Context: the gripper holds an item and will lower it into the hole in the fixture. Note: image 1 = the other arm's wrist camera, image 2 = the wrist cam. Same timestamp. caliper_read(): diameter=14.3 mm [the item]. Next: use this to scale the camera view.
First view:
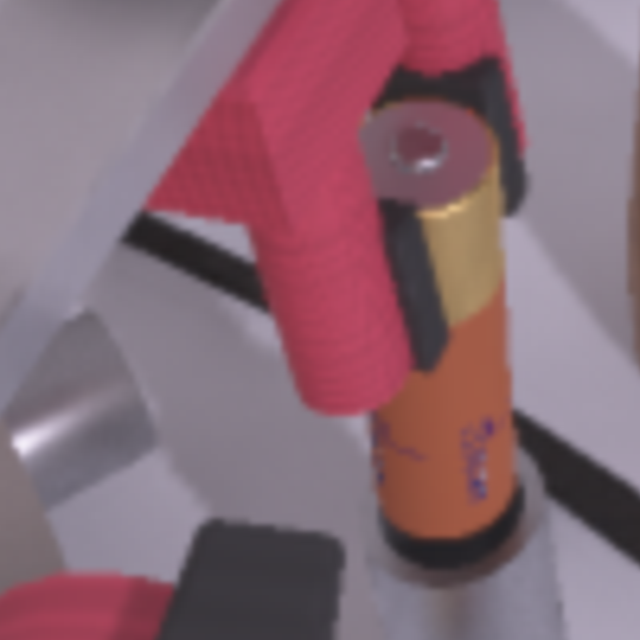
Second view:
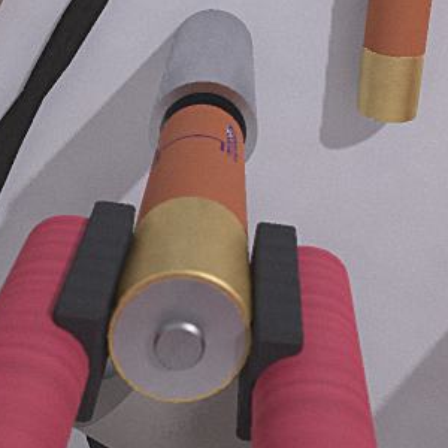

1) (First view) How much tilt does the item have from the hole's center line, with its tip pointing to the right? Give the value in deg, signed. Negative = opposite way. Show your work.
Tip at (445, 479)
50 mm back along its center line: (419, 154)
If it were straight, that would be at (378, 145)
The difference has a component of 37.6 px to the right
At about 11.26 px/mm, that's 37.6 / 11.26 = 3.3 mm
Its rear end leans asin(3.3 / 50) = 4° that way, so its tip points to the left
Answer: -4
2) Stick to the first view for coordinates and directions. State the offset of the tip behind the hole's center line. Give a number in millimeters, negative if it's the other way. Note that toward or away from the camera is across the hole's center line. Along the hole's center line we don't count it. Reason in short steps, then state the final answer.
The first view: tip at (445, 479), hole at (451, 506)
The second view: tip at (201, 144), hole at (203, 132)
Let g be the gap along the axis, d the offset away from the first view's camera, and s the offset to the right in the first view
s ≈ 0.0 mm
In the first view it looks 2.7 mm out along the axis: 0.59 g + 0.81 d = 2.7
In the second view it looks -0.1 mm across the axis (right is positive): -0.86 d - 0.51 s = -0.1
Solving: g = 4.4 mm, d = 0.1 mm
Answer: 0.1
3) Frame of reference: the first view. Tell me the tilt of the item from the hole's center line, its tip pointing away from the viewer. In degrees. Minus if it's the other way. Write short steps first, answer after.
Tip at (445, 479)
50 mm back along its center line: (419, 154)
If it were straight, that would be at (378, 145)
The difference has a component of 16.8 px toward the viewer
At about 8.05 px/mm, that's 16.8 / 8.05 = 2.1 mm
Its rear end leans asin(2.1 / 50) = 2° that way, so its tip points away from the viewer
Answer: 2
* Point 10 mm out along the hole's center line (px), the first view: (439, 447)
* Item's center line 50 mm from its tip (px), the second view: (180, 339)
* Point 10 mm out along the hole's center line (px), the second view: (200, 159)
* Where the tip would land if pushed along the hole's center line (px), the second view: (202, 132)
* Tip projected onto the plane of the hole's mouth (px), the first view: (451, 505)
